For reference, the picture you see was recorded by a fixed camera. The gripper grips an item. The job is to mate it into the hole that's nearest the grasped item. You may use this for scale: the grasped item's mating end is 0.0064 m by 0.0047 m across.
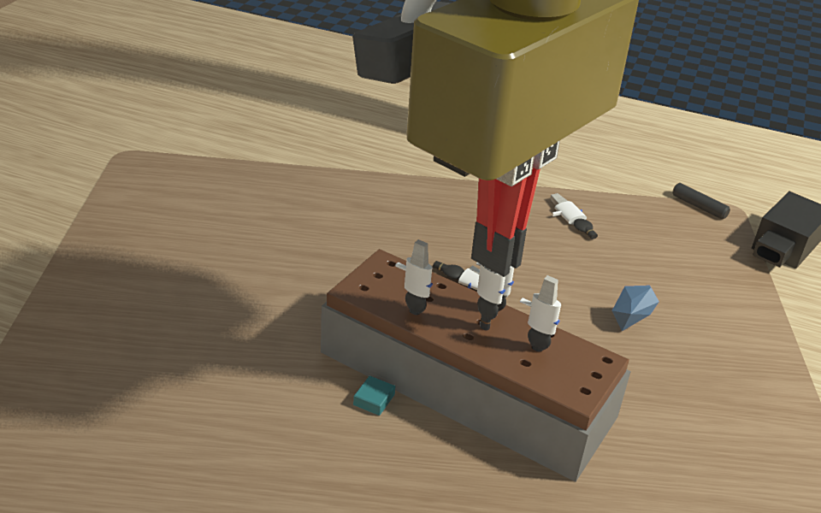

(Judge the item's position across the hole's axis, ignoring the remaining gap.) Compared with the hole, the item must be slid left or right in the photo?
Left
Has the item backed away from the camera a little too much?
No
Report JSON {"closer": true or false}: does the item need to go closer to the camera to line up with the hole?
{"closer": false}
